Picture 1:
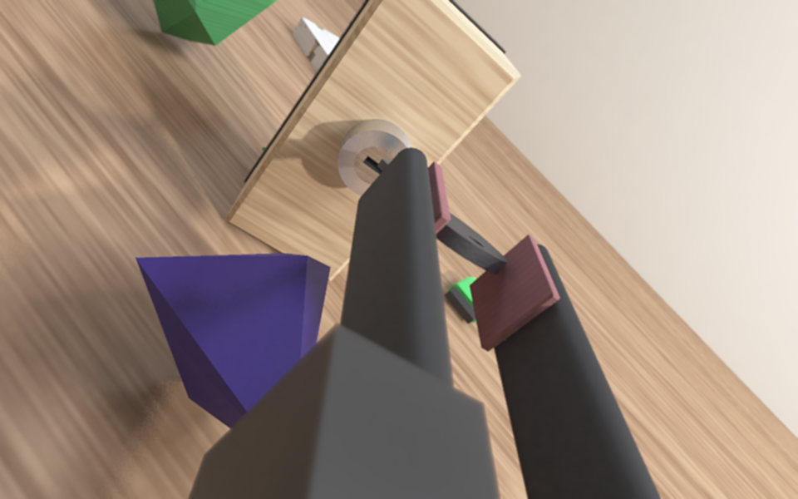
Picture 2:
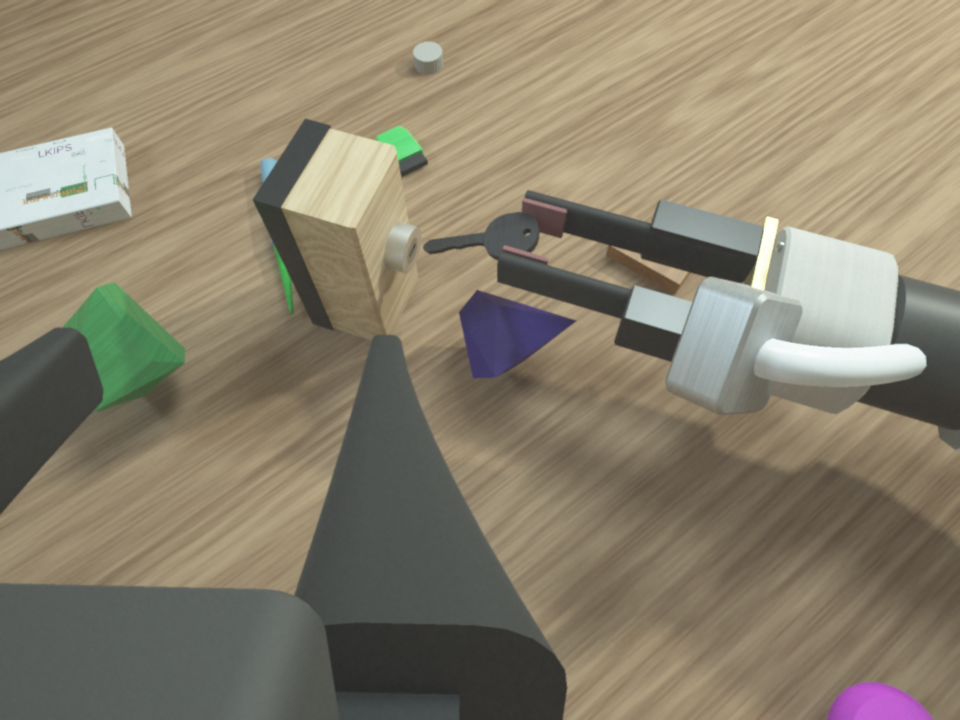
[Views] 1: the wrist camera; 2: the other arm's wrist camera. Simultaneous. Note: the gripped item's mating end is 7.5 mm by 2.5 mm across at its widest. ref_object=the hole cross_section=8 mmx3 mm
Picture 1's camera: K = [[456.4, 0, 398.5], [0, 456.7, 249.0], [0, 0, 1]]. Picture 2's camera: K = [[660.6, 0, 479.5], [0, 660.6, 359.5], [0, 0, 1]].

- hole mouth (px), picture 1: (375, 166)
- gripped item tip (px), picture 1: (384, 164)
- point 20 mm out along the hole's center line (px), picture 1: (372, 196)
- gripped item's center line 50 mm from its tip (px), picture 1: (466, 243)
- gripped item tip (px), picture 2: (424, 247)
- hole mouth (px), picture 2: (412, 250)
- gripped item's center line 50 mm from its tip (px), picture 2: (523, 234)
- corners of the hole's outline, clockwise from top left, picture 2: (415, 242), (415, 246), (409, 258), (408, 255)
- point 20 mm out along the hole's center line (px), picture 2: (449, 261)
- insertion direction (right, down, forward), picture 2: [-0.94, -0.30, 0.16]
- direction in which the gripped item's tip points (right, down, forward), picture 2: [-0.95, 0.07, 0.29]
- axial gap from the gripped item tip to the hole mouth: 0.0067 m
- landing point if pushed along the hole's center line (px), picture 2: (411, 244)
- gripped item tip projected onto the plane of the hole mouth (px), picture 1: (385, 155)
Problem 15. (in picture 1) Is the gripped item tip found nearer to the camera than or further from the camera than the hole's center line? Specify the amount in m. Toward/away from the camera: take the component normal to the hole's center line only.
nearer, 0.0041 m
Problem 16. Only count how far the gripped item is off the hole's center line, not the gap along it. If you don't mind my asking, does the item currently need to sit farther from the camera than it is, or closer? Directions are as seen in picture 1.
farther
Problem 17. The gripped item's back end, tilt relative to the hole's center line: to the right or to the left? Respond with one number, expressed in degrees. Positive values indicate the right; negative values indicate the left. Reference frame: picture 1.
22
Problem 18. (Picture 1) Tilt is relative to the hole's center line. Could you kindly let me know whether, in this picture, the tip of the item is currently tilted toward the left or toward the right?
The tip is tilted toward the left.
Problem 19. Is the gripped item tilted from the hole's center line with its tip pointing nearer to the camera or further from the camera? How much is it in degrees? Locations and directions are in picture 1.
further, 6°
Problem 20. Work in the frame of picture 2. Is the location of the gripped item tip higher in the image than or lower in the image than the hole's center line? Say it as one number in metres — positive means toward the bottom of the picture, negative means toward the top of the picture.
-0.0029
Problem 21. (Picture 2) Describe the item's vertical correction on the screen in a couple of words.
Move it down
